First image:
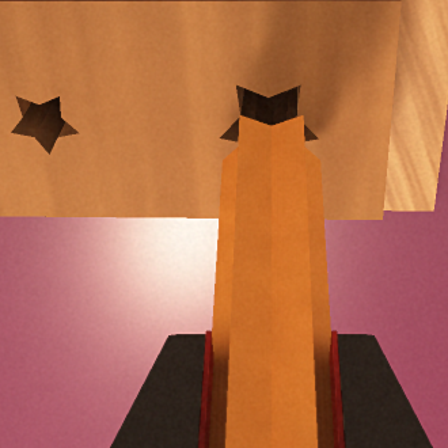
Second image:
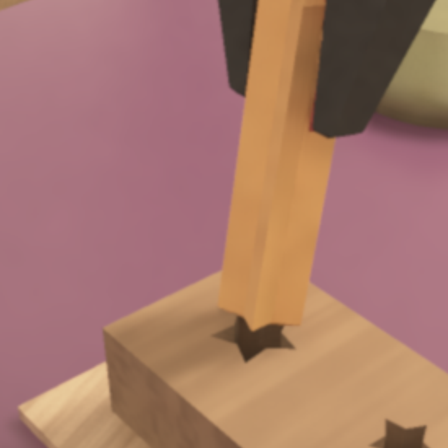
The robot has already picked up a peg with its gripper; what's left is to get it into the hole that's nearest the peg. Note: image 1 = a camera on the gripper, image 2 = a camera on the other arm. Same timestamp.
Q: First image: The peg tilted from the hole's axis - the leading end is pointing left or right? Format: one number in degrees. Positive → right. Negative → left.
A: -3
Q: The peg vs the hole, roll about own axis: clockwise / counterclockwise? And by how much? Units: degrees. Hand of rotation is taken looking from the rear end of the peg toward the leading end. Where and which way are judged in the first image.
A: Clockwise, 1 degree
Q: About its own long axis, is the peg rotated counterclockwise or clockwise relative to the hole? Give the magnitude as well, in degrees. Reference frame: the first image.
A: Clockwise, 1 degree
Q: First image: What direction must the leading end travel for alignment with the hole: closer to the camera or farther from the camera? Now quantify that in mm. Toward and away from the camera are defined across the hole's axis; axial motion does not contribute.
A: Closer, 1.6 mm
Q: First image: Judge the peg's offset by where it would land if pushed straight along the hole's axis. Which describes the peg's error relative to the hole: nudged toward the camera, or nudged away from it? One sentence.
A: It's nudged away from the camera.
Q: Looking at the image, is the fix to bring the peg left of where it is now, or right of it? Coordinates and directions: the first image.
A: The fix is to bring it left.
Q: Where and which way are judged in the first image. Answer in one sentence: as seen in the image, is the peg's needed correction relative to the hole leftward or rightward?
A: Its needed correction is leftward.
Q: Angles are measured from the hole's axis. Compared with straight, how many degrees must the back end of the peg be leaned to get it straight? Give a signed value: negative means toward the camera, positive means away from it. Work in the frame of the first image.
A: -11°
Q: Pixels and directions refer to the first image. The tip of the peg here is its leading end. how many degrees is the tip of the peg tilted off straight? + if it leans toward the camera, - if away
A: +11°
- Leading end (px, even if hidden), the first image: (271, 144)
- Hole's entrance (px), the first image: (268, 124)
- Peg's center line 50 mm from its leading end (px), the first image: (271, 433)
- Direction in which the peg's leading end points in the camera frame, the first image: [0.00, -0.73, 0.68]
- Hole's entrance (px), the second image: (256, 333)
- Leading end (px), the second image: (261, 313)
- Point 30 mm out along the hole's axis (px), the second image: (259, 193)
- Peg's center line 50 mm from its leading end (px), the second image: (305, 42)
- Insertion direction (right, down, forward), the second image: [-0.08, 0.81, 0.58]
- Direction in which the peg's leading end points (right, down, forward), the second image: [-0.19, 0.88, 0.44]
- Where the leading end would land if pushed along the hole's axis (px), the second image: (261, 328)
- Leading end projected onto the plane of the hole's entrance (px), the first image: (272, 133)
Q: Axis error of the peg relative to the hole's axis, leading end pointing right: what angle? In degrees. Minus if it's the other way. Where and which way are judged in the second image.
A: -7
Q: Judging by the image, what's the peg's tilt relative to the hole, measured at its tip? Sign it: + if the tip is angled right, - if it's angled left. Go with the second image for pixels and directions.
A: -7°
